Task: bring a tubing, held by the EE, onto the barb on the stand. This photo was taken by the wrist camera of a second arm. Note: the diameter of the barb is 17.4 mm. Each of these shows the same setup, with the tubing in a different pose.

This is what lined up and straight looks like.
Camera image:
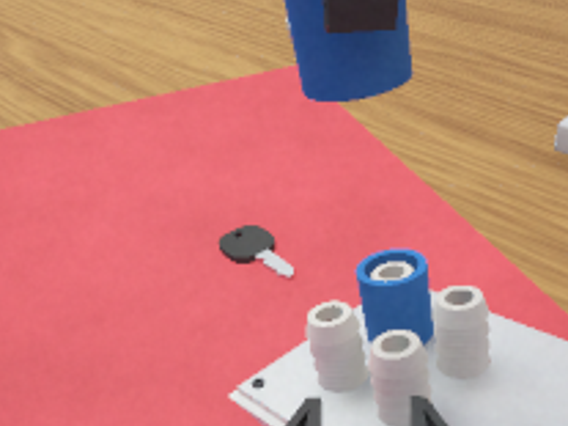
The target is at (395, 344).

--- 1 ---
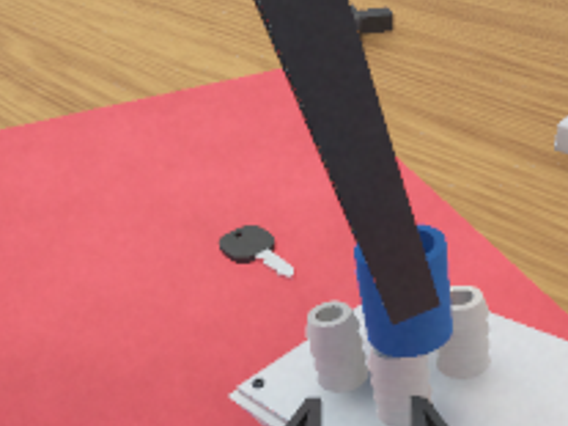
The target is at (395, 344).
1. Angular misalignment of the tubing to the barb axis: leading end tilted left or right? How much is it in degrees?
0 degrees
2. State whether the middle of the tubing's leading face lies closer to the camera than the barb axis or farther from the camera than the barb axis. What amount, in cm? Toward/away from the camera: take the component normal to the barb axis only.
farther, 0.1 cm
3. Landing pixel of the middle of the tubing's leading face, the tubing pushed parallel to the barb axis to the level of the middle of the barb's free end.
(411, 340)

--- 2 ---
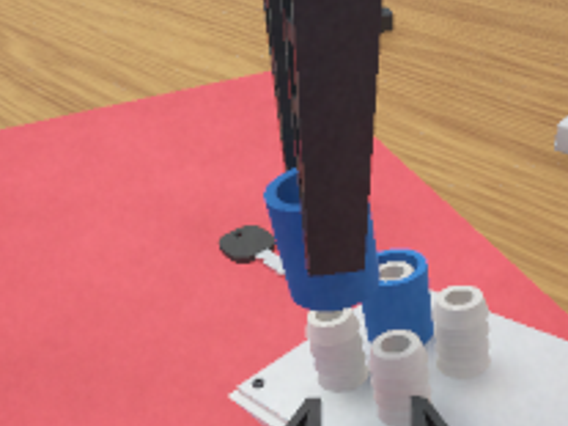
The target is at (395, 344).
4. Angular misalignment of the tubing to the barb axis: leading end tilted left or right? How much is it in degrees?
0 degrees
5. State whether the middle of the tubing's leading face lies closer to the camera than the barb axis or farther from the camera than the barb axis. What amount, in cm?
closer, 0.3 cm
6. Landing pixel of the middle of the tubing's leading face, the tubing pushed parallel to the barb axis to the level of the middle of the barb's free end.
(350, 358)

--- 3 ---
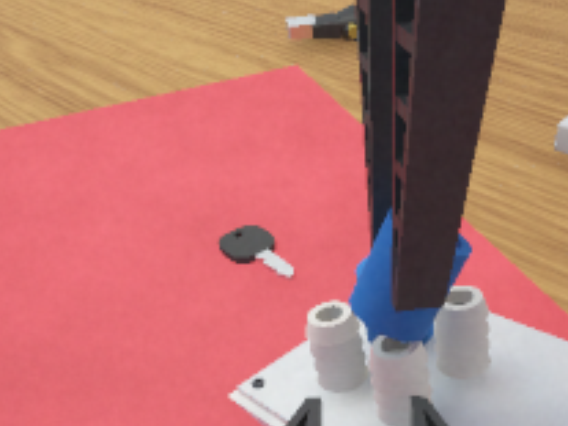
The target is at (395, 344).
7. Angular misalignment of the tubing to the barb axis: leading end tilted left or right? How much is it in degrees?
left, 32 degrees
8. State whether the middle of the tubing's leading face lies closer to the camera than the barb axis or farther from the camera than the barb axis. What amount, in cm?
farther, 0.3 cm
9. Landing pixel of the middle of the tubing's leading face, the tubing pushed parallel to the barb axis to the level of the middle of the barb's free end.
(390, 338)

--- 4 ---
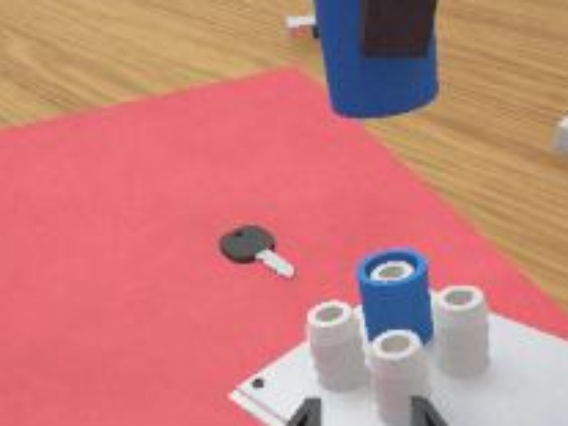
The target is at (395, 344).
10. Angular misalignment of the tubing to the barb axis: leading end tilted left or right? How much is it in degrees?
left, 1 degree
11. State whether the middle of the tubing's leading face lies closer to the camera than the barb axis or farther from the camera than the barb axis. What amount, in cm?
farther, 0.1 cm
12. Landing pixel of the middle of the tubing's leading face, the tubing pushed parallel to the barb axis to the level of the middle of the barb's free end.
(413, 338)

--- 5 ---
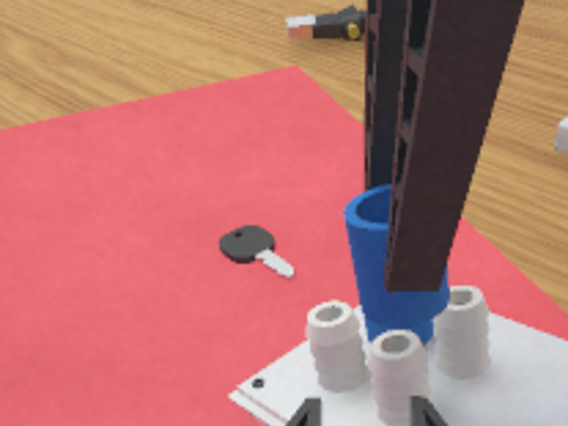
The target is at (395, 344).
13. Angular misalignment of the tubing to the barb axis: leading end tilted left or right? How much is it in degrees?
0 degrees
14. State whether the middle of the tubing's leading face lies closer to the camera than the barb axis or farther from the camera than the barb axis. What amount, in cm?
closer, 0.3 cm
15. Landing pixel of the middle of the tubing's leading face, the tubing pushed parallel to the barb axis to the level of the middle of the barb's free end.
(410, 348)

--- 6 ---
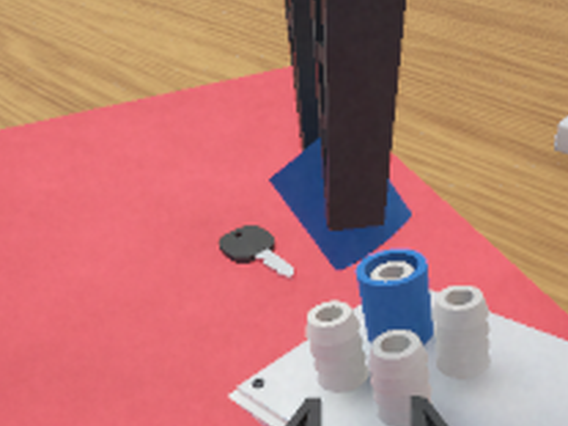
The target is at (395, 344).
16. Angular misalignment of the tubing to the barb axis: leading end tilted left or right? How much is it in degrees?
right, 27 degrees
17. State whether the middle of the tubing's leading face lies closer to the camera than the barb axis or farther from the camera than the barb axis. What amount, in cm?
0.0 cm
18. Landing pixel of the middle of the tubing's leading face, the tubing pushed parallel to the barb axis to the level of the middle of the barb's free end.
(389, 345)

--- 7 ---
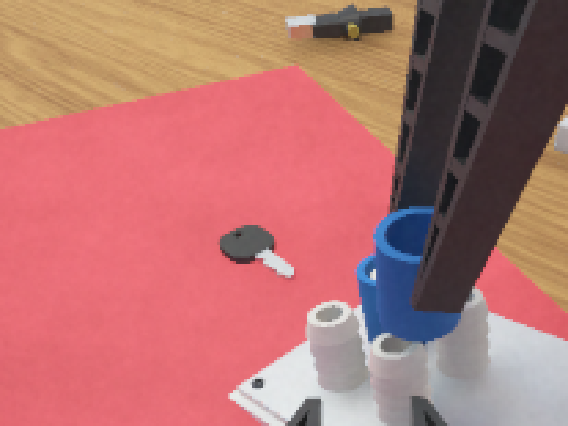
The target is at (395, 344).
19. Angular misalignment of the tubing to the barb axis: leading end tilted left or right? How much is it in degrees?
left, 5 degrees
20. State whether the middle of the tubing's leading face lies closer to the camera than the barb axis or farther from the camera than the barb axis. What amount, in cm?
farther, 0.7 cm
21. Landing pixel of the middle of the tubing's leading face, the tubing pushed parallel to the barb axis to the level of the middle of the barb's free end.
(420, 326)
